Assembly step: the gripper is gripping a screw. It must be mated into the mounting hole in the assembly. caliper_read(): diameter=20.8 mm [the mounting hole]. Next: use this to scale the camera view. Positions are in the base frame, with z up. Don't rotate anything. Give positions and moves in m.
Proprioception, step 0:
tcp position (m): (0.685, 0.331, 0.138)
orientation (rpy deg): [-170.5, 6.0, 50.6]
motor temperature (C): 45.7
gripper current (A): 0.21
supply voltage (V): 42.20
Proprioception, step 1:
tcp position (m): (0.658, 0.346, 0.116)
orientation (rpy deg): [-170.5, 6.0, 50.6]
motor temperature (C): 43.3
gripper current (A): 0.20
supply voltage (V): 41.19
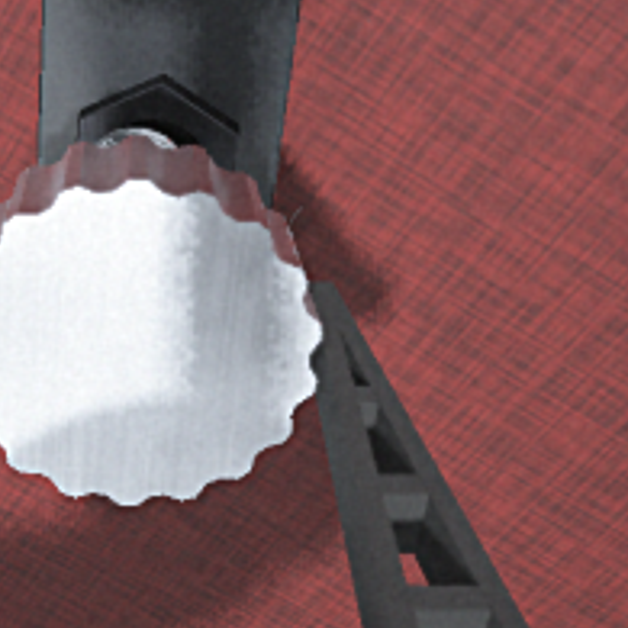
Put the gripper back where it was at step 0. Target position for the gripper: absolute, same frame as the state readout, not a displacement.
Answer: (0.685, 0.331, 0.138)
